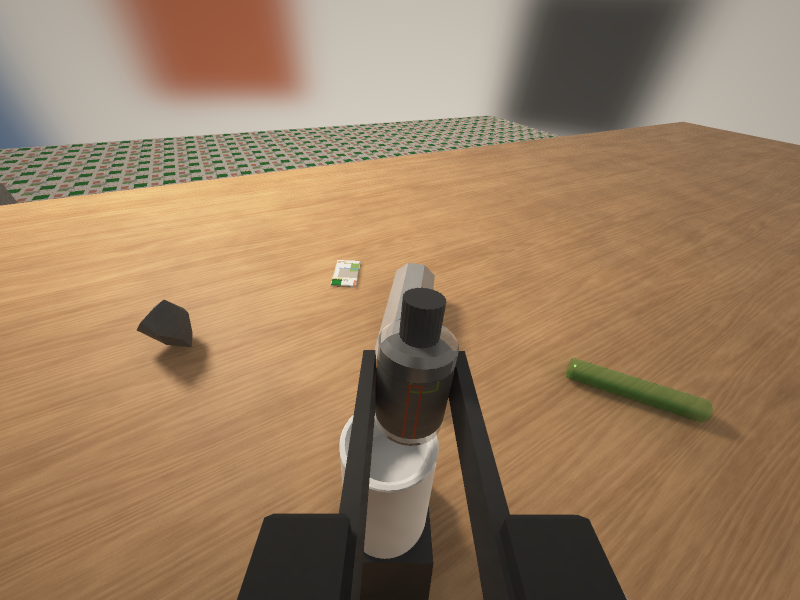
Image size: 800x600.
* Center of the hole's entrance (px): (389, 439)
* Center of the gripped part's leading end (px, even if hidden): (407, 418)
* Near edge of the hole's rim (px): (385, 478)
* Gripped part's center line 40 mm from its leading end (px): (421, 319)
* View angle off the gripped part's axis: 39 degrees
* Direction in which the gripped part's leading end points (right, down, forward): [-0.08, 0.86, 0.50]
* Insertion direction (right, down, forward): [-0.05, 0.87, 0.50]

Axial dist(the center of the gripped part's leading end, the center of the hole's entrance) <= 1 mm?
No
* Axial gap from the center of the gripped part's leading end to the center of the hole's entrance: 13.1 mm
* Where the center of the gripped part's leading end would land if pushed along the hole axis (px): (405, 442)

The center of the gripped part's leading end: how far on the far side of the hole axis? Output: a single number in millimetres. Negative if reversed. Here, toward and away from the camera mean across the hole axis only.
-0.7

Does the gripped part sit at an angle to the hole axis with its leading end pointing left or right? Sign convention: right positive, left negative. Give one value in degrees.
-2

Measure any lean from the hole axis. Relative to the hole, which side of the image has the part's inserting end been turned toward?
Left
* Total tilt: 2 degrees
